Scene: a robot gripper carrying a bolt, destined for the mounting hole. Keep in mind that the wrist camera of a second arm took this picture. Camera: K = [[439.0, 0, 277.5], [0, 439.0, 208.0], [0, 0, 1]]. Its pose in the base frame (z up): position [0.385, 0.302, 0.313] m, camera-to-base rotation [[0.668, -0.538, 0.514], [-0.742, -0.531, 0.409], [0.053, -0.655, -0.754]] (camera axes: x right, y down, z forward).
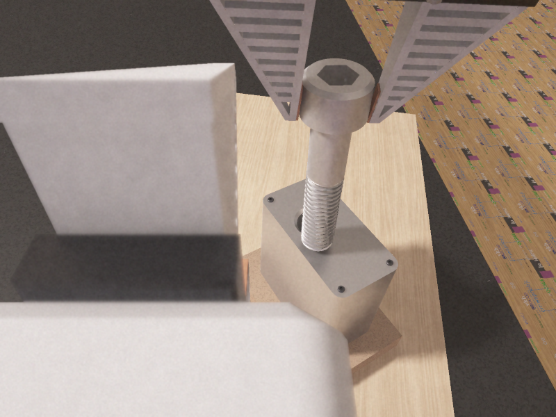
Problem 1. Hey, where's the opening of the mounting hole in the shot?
[313, 221]
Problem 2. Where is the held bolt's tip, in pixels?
[317, 238]
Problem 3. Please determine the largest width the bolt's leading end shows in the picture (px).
30
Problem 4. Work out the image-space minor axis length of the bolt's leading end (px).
23
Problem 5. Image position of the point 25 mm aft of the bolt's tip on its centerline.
[320, 211]
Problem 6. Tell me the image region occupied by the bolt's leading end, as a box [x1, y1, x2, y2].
[302, 227, 332, 250]
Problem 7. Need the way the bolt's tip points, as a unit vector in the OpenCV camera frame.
[-0.01, 0.67, 0.74]
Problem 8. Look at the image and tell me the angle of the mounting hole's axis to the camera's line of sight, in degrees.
40
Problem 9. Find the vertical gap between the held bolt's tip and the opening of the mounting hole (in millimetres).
4.2
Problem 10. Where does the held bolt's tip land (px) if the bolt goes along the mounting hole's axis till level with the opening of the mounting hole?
[316, 242]
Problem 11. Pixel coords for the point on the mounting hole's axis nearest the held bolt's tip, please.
[314, 217]
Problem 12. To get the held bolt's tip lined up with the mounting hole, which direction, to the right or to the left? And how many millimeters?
3.9 mm left
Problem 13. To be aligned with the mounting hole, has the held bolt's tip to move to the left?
yes
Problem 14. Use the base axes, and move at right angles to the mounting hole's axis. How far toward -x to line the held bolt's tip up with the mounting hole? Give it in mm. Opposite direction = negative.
-12.2
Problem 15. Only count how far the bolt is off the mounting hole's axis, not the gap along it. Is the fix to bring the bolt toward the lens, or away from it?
Away from the lens, 16.4 mm.
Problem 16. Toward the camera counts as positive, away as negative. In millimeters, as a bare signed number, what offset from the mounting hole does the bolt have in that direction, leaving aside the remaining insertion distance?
16.4
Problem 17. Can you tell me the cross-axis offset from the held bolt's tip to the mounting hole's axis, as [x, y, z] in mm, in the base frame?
[12.2, 11.6, 0.0]
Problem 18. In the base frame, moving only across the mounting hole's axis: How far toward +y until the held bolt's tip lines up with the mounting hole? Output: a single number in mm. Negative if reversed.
+11.6
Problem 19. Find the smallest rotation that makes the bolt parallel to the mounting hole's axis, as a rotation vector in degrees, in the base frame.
[2, 1, 0]
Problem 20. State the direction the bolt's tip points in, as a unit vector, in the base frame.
[0.01, -0.04, -1.00]
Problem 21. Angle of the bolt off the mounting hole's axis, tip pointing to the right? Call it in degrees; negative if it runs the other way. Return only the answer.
+2
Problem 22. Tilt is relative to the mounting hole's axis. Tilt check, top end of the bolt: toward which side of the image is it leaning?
Left
